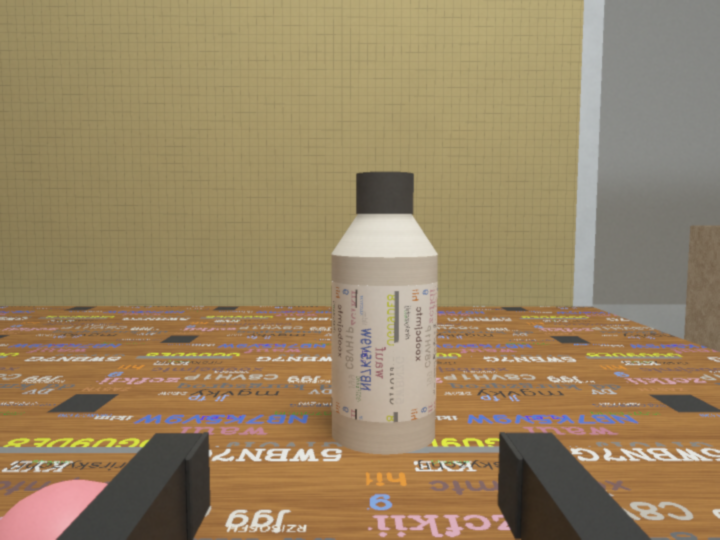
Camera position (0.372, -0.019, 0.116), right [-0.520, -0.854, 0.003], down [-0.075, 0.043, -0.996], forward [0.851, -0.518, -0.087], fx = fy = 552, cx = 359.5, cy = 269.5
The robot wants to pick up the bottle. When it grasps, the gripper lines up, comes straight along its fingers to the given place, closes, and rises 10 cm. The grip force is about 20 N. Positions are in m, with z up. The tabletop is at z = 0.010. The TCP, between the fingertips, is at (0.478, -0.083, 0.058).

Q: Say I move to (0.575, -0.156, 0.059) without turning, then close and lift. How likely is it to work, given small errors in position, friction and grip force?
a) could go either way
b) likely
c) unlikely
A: c
